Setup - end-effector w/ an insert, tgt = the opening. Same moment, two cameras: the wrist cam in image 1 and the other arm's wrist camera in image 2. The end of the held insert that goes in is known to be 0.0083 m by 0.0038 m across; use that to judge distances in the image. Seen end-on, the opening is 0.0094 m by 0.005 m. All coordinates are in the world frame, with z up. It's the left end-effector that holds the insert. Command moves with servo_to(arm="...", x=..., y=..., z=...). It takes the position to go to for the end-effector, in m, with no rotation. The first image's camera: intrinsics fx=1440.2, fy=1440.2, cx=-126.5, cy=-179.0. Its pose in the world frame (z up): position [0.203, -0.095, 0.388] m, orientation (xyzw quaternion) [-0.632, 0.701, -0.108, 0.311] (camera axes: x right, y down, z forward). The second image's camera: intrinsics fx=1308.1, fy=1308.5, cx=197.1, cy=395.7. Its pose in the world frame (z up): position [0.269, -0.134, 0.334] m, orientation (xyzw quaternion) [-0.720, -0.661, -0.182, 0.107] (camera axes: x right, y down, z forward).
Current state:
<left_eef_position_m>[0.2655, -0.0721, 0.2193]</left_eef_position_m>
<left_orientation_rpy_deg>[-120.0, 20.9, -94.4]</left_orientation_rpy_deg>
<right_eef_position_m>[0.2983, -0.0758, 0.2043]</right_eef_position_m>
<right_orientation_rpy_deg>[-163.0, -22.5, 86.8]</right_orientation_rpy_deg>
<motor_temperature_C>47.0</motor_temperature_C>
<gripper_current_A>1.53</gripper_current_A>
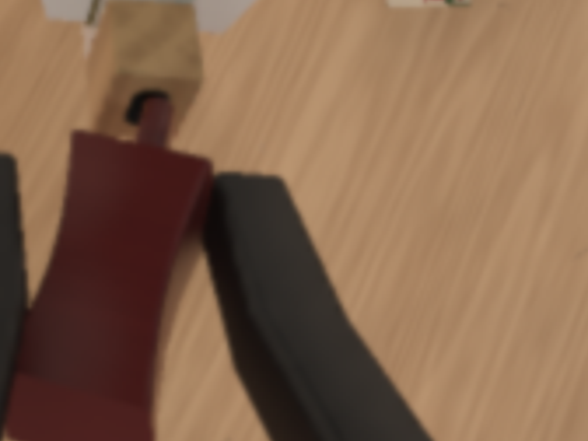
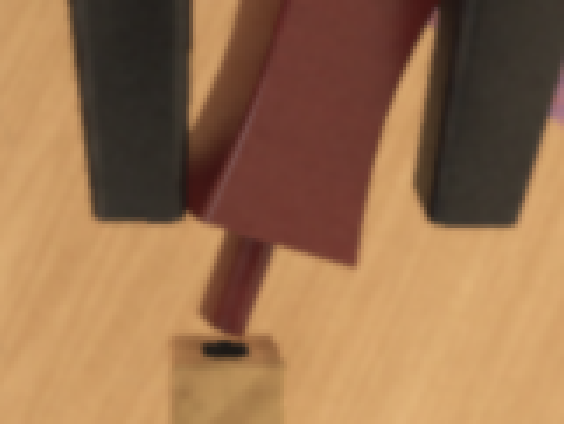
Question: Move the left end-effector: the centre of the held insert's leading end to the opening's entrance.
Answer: servo_to(arm="left", x=0.2684, y=-0.0701, z=0.2158)

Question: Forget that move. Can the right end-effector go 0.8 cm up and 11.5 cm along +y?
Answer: servo_to(arm="right", x=0.2983, y=0.0392, z=0.2123)

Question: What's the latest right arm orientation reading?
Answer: [-163.0, -22.5, 86.8]
